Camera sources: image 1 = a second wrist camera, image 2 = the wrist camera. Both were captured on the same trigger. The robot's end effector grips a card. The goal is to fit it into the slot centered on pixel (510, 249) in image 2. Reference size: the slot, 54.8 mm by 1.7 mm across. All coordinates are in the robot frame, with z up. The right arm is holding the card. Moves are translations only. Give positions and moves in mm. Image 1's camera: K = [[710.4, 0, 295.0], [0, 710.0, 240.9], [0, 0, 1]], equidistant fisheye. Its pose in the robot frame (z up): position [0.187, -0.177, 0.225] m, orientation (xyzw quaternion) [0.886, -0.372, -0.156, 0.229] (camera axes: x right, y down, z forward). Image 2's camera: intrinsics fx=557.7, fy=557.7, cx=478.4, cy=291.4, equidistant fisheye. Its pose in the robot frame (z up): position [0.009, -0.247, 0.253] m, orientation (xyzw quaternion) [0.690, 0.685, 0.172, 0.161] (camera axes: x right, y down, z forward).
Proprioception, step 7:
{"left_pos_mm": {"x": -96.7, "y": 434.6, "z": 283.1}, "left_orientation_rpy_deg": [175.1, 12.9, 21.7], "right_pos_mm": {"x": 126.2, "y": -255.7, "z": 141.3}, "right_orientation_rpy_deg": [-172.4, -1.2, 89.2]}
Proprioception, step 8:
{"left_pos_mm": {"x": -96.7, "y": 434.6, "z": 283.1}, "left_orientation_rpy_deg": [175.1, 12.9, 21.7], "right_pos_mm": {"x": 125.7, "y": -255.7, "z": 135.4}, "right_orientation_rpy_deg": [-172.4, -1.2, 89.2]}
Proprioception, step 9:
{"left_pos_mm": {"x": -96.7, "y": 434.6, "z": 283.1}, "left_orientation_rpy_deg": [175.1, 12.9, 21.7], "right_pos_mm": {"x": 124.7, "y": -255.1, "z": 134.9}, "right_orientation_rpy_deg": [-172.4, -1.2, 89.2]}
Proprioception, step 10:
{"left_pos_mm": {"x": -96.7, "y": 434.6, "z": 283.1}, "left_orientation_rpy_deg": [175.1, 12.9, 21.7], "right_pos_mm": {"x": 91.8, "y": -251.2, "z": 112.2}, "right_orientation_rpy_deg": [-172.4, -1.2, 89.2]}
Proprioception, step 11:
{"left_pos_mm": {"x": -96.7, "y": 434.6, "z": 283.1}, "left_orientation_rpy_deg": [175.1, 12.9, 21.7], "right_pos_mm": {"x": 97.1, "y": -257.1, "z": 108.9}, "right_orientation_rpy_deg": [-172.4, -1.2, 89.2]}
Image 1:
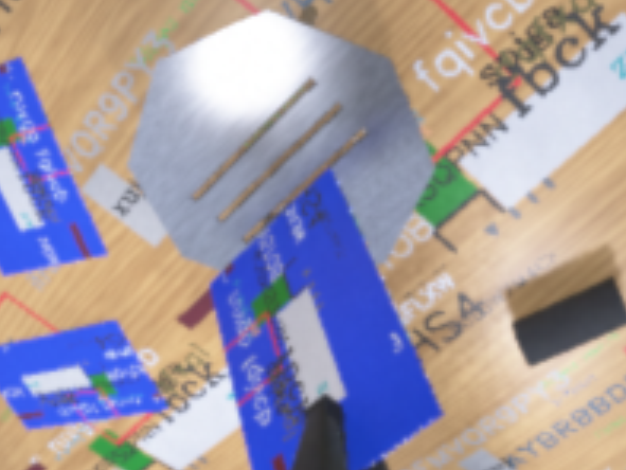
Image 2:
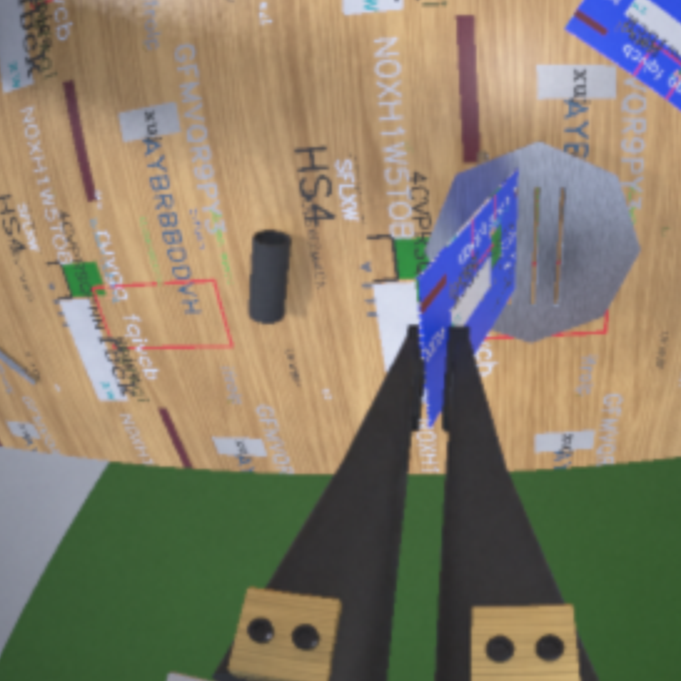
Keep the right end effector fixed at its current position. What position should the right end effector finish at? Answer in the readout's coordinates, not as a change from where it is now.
{"x": 97.1, "y": -257.1, "z": 108.9}
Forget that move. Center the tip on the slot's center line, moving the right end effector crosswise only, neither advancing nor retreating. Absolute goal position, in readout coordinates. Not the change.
{"x": 109.3, "y": -258.2, "z": 108.9}
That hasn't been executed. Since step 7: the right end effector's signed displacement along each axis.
{"x": -29.1, "y": -1.4, "z": -32.4}
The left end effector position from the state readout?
{"x": -96.7, "y": 434.6, "z": 283.1}
